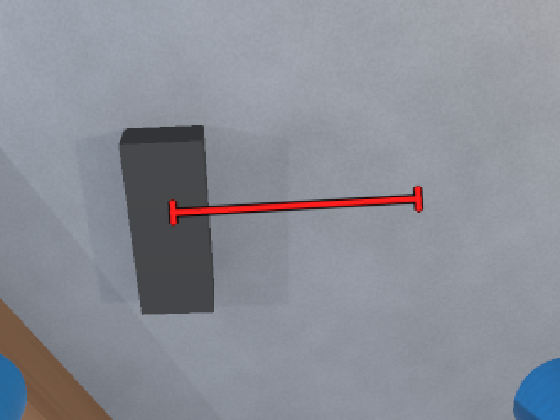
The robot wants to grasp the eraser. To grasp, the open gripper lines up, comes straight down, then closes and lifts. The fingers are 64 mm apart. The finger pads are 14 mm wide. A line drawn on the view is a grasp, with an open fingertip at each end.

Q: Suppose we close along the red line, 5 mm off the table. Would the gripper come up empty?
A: Yes
